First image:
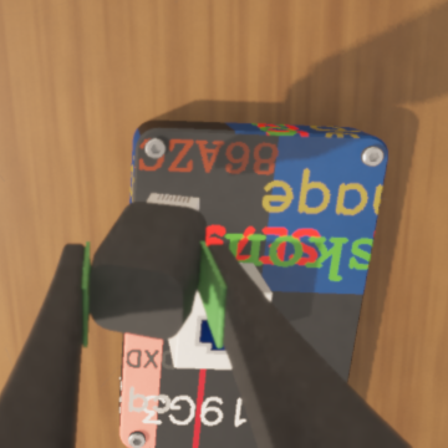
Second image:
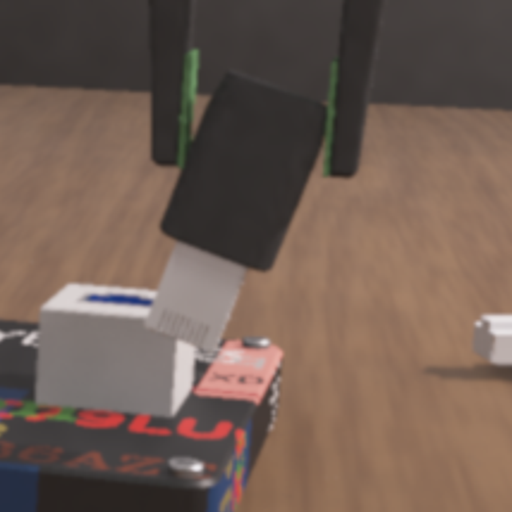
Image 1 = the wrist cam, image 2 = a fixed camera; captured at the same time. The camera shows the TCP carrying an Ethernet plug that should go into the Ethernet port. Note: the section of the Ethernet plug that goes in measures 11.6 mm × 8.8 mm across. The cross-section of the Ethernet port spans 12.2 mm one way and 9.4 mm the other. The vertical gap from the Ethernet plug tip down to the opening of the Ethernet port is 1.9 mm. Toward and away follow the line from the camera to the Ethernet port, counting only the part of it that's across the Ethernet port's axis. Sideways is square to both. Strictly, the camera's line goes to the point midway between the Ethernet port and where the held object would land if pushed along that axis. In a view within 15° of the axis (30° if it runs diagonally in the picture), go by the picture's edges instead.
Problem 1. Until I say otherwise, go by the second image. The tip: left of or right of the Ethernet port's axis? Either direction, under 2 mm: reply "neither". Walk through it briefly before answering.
Tip at [179, 337], Ethernet port at [120, 300]
Gap along the axis ≈ 1.9 mm
Pushed straight in, it lands at [179, 349]
Its miss has a component of 61.0 px right
Scale that way ≈ 6.05 px/mm
Offset = 61.0 / 6.05 = 10.1 mm
=> Right
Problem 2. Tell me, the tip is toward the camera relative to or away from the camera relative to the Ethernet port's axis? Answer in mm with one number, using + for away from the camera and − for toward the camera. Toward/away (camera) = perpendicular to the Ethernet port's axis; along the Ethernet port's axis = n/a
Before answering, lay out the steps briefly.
The second image: tip at [179, 337], Ethernet port at [120, 300]
The first image: tip at [174, 207], Ethernet port at [222, 331]
Let g be the gap along the axis, d the offset away from the second image's camera, and s the offset to the right in the second image
s ≈ 10.1 mm
In the second image it looks -5.3 mm out along the axis: 0.98 g + 0.19 d = -5.3
In the first image it looks -29.9 mm out along the axis: 0.59 g + 0.78 d - 0.22 s = -29.9
Solving: g = 1.7 mm, d = -36.8 mm
=> -36.8
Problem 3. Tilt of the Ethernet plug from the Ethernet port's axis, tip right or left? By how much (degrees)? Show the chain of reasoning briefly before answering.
Tip at [179, 337]
30 mm back along its center line: [251, 159]
If it were straight, that would be at [192, 148]
The difference has a component of 59.1 px right
At about 6.59 px/mm, that's 59.1 / 6.59 = 9.0 mm
Its tail end leans asin(9.0 / 30) = 17° that way, so its tip points left
=> Left, 17 deg
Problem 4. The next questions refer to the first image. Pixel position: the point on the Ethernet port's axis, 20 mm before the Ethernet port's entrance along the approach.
[243, 384]
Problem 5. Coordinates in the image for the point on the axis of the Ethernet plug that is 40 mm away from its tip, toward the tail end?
[136, 297]
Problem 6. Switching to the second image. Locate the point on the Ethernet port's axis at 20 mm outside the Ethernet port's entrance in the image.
[127, 188]
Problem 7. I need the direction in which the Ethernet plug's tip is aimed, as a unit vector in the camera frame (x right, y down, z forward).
[-0.33, 0.91, 0.25]
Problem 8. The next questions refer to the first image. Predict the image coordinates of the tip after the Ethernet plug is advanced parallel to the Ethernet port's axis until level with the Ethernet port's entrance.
[173, 205]
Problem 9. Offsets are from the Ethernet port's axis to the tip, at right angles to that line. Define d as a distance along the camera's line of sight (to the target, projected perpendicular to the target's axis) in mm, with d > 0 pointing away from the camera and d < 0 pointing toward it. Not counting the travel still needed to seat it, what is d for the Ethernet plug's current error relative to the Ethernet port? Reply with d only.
-38.4
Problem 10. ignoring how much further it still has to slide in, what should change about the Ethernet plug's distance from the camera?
make it farther
